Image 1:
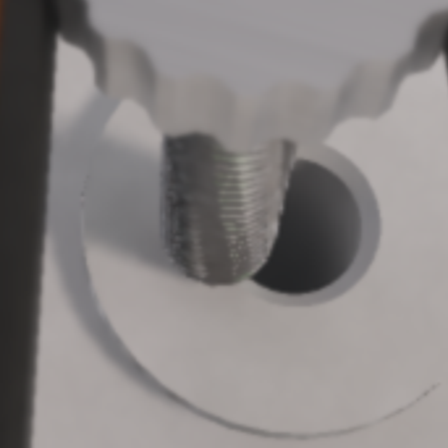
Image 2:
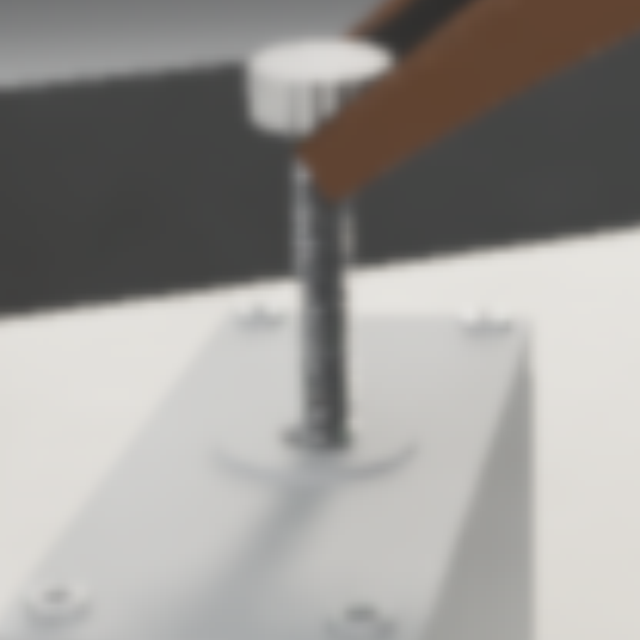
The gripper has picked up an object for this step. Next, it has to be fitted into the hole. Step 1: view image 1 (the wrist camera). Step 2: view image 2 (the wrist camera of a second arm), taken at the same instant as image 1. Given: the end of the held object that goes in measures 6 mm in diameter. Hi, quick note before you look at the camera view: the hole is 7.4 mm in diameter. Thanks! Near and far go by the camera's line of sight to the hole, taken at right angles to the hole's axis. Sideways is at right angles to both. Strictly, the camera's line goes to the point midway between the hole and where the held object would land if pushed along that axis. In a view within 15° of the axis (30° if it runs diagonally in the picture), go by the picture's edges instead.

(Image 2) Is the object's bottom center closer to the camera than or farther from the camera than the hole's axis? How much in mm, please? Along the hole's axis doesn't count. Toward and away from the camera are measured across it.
Closer, 4 mm
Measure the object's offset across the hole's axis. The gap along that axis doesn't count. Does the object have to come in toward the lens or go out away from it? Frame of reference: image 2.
out
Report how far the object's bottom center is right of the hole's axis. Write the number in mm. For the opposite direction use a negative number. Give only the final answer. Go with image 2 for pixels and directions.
1
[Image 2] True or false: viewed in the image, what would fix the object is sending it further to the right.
False
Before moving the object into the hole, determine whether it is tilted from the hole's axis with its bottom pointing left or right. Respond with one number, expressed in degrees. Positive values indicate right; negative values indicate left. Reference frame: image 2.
-0.5
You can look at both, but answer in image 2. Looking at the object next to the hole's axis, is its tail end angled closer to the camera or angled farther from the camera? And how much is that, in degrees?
Closer, 4.1°
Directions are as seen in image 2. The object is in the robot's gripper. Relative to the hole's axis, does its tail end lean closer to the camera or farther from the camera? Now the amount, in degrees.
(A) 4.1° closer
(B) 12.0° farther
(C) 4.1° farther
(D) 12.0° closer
A
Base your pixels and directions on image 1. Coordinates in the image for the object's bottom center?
(217, 231)
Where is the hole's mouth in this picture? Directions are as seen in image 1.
(294, 220)
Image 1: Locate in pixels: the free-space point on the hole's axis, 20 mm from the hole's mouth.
(360, 97)
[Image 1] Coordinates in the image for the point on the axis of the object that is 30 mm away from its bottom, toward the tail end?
(243, 24)
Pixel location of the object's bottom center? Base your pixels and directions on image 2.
(328, 444)
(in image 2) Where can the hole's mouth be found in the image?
(317, 435)
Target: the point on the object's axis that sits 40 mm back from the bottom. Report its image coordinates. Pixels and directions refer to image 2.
(320, 89)
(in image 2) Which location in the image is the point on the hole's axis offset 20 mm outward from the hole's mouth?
(311, 260)
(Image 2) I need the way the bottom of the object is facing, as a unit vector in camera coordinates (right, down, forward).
[0.02, 0.97, 0.26]
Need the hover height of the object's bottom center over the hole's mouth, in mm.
0 mm
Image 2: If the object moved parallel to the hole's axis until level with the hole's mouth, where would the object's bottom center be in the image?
(328, 447)
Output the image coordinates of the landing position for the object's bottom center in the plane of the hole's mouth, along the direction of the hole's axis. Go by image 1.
(216, 233)
